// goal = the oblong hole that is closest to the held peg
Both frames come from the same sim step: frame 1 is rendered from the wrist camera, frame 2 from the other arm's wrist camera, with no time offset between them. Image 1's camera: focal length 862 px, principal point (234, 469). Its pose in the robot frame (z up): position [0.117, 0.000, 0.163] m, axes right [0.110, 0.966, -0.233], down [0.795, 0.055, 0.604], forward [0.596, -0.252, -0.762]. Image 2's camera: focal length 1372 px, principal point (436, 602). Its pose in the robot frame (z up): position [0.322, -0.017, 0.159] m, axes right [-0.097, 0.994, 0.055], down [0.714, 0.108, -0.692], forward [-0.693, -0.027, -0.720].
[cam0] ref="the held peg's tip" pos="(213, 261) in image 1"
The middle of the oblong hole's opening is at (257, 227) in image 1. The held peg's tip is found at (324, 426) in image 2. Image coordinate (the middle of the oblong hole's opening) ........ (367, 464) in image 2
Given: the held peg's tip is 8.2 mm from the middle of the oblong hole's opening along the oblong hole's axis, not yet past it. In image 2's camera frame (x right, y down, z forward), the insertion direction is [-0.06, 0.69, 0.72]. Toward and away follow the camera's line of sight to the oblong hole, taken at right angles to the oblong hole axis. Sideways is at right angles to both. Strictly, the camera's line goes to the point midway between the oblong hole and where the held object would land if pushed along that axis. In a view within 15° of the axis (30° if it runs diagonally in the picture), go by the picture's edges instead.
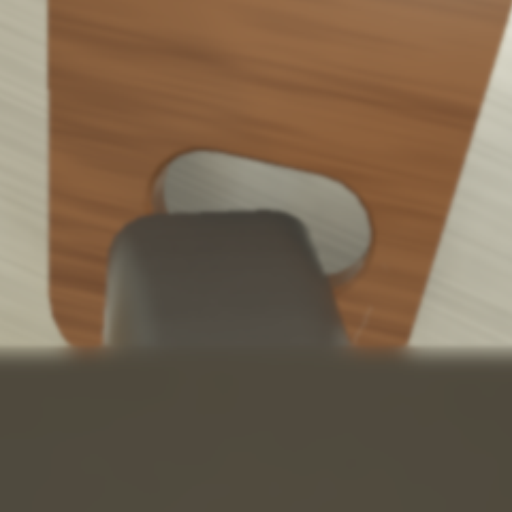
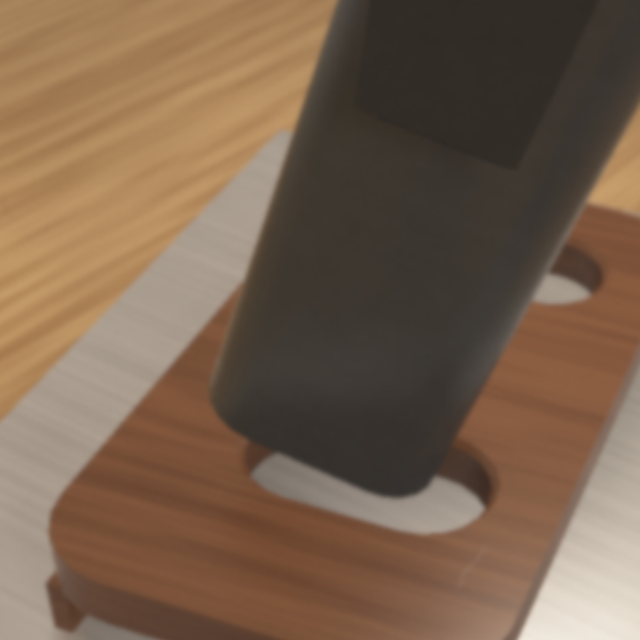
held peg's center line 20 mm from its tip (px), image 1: (222, 327)
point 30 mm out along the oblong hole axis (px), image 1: (211, 311)
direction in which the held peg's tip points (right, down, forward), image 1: [-0.09, -0.65, 0.75]
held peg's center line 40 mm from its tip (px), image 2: (423, 201)
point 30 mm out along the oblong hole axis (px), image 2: (371, 286)
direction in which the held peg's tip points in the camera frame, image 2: [-0.35, 0.57, 0.75]
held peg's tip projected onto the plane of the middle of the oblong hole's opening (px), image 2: (325, 470)
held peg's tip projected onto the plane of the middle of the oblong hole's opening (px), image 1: (225, 241)
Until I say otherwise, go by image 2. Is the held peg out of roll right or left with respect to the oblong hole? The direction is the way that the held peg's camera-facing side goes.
right
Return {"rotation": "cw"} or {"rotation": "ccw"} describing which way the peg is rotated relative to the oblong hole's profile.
{"rotation": "ccw"}
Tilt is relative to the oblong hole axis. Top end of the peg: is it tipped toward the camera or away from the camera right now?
toward
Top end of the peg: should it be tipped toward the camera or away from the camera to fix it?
away
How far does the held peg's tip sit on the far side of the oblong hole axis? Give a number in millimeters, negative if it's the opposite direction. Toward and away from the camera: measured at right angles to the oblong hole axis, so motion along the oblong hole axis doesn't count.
-1.6
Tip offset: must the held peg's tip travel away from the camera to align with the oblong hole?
yes
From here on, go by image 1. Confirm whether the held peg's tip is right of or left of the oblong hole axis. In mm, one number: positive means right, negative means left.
-3.5
